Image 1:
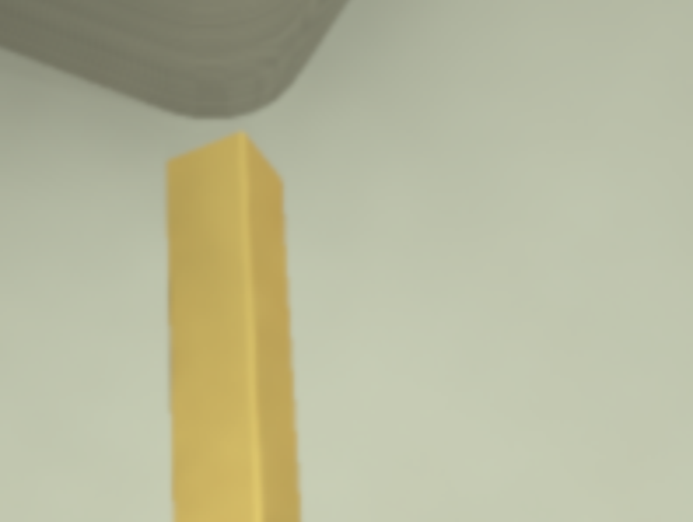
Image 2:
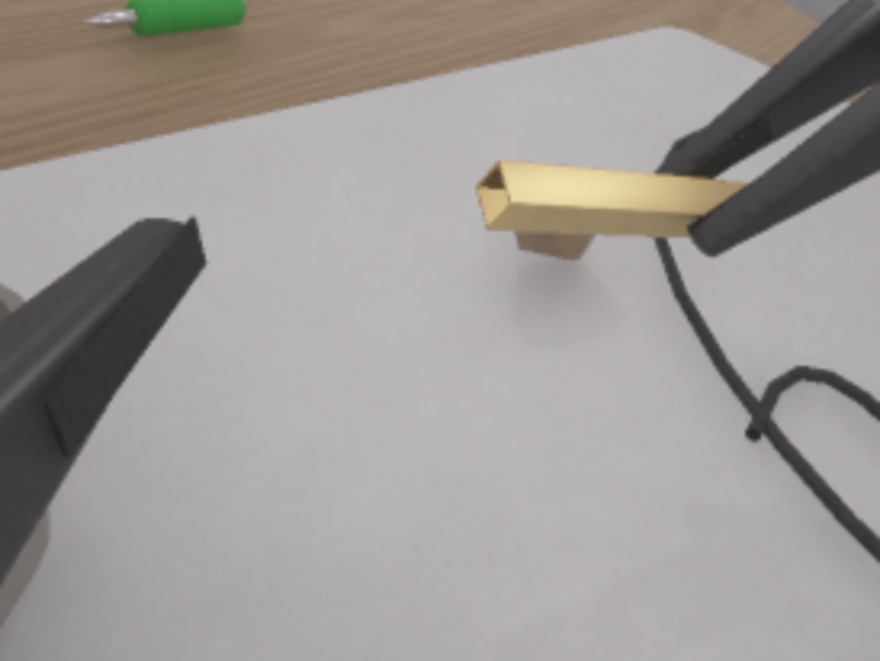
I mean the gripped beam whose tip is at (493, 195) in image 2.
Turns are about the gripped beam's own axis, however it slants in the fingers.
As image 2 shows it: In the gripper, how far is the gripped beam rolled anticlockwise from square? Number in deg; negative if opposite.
-28
